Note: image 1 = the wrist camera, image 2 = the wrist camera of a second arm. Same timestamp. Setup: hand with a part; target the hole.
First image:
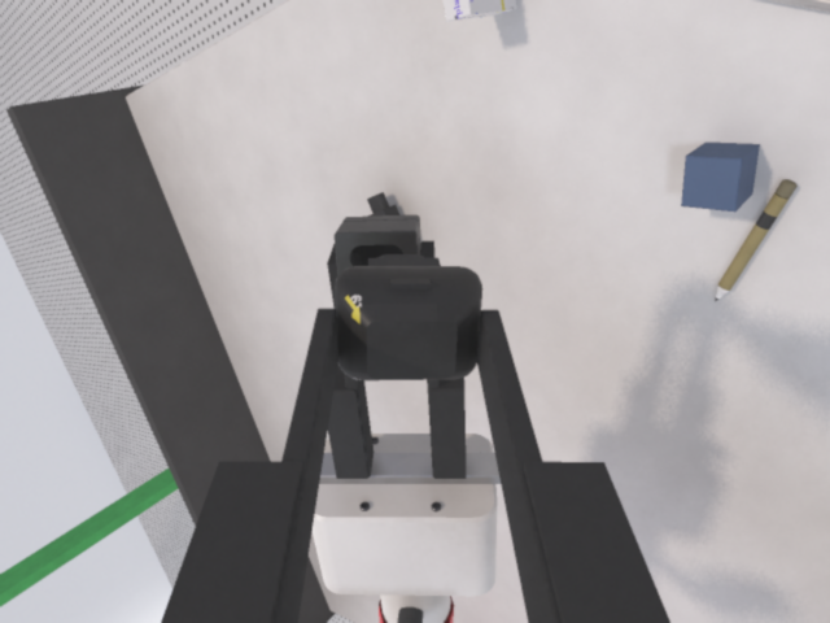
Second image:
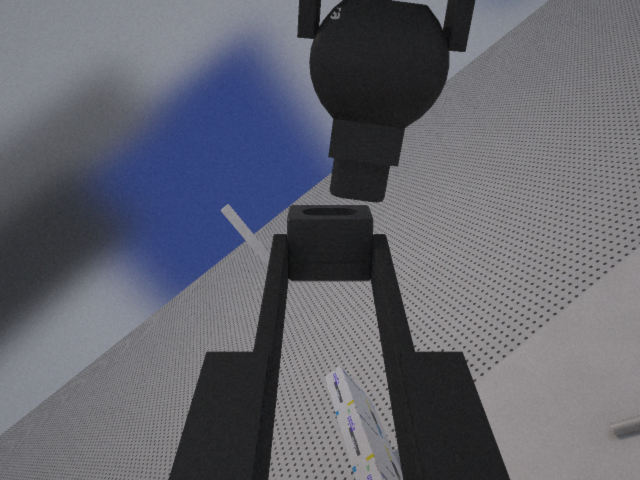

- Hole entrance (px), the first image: (376, 257)
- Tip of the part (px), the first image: (401, 266)
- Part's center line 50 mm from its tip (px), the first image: (409, 328)
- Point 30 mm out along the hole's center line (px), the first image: (365, 286)
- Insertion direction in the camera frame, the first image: [0.06, -0.39, 0.92]
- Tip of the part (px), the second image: (356, 196)
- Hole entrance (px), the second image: (329, 211)
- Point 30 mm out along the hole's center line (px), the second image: (330, 128)
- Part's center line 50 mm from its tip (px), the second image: (379, 47)
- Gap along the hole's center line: 6 mm
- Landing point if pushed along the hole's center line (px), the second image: (356, 212)
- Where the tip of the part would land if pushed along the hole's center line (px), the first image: (402, 261)
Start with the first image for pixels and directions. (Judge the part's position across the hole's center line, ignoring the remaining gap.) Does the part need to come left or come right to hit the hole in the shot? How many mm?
Left, 10 mm
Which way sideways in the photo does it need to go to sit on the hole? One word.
left
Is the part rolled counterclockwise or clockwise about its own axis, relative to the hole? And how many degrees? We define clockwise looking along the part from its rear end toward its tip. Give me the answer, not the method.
Clockwise, 4.0 degrees
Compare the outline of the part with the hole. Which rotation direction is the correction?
Counterclockwise
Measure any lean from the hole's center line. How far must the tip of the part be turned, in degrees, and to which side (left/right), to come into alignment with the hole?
7.4 degrees, right
